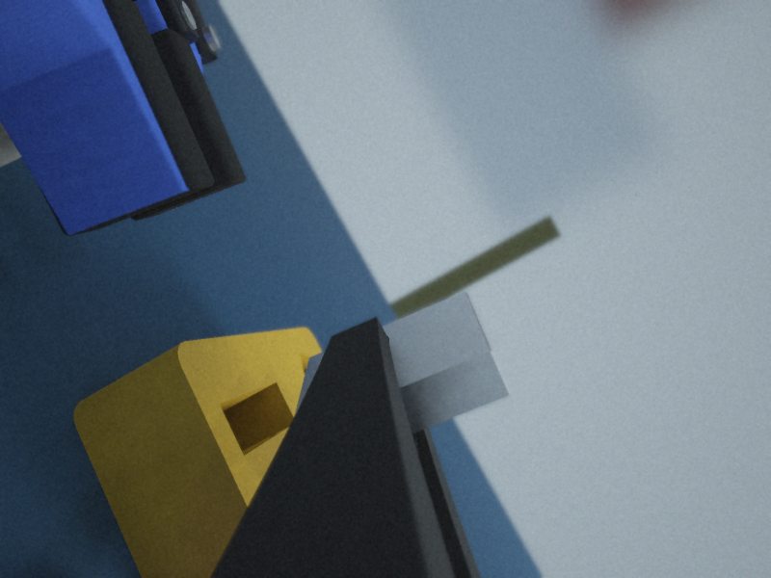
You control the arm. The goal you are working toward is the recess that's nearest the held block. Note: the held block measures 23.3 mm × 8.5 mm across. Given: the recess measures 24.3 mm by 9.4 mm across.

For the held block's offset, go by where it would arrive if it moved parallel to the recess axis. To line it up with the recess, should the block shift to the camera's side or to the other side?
the other side
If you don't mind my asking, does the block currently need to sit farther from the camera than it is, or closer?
farther
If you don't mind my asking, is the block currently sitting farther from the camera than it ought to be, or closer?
closer
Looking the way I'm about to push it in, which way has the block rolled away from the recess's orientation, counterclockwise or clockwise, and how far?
Counterclockwise, 26°.
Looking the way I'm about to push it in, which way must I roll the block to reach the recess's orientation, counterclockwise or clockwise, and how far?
Clockwise, 26°.
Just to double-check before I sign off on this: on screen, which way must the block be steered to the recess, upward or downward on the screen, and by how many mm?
Upward, 3.4 mm
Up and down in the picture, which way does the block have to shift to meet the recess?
Up
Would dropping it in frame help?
No
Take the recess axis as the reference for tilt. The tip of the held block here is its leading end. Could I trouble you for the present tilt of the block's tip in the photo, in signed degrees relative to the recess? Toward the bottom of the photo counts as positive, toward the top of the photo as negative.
-5°
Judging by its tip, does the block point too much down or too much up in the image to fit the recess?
up
